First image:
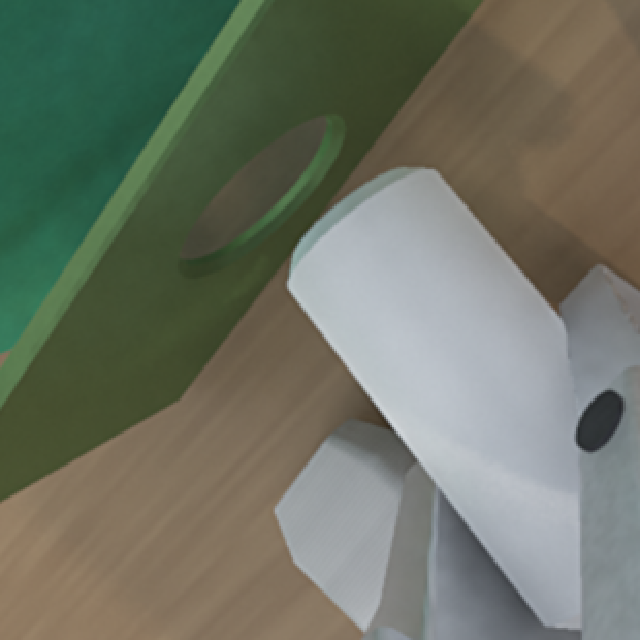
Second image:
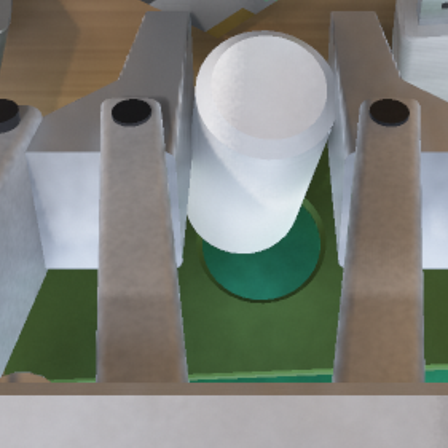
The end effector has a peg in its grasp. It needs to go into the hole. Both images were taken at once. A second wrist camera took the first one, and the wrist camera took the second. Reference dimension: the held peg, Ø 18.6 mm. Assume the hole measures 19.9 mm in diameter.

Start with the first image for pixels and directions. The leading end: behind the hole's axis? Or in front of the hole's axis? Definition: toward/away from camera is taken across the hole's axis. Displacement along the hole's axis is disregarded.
behind
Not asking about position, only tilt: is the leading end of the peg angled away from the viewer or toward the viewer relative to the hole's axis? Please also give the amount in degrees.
1° away
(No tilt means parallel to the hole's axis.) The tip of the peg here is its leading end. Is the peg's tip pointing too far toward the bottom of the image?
No
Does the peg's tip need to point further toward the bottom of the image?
Yes
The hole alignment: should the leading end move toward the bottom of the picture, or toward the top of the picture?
down
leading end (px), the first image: (353, 216)
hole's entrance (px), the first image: (266, 197)
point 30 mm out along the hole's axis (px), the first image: (487, 415)
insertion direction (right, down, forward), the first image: [-0.72, -0.66, 0.20]
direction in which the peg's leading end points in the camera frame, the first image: [-0.63, -0.74, 0.24]
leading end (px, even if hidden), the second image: (240, 202)
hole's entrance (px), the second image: (261, 240)
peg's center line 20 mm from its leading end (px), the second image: (252, 153)
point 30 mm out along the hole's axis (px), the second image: (261, 158)
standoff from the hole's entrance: 7 mm
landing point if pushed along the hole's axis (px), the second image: (241, 220)
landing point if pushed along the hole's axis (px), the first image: (303, 168)
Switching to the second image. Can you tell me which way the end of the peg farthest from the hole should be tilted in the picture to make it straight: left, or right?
Left
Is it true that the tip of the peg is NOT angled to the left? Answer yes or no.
no
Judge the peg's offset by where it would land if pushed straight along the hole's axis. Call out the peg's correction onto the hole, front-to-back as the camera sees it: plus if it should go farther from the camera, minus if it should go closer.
-4 mm
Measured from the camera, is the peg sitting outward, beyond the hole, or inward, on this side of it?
Outward
